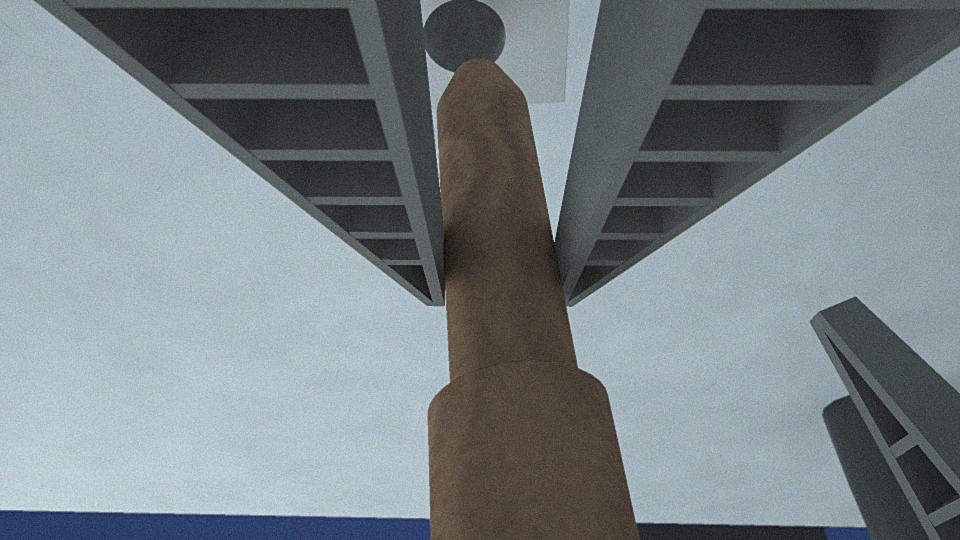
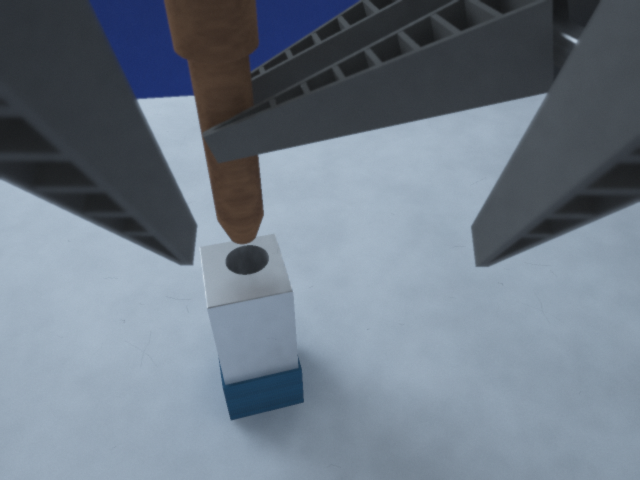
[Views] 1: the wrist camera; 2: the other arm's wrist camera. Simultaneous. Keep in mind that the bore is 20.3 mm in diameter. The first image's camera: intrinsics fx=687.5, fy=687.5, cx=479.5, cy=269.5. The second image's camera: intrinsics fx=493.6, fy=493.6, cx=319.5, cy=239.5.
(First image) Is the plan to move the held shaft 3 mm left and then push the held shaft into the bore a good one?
Not yet. Swing the held shaft's rear end 3° left, pivoting on its tip. Then make that move, and push it straight in.
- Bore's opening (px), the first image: x=464, y=37
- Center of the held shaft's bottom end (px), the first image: x=478, y=81
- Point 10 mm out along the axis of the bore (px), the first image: x=464, y=61
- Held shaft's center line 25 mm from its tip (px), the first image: x=487, y=152
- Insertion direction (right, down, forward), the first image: [-0.01, -0.77, 0.64]
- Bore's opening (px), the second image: x=247, y=259
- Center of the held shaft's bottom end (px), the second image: x=243, y=234
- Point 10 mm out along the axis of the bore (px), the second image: x=244, y=243
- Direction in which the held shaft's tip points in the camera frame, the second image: [-0.01, 0.72, 0.70]
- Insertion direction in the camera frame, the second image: [0.01, 0.76, 0.65]
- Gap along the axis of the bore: 18 mm
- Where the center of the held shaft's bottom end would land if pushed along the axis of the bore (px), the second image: x=247, y=264
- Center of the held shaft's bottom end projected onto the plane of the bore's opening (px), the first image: x=477, y=38
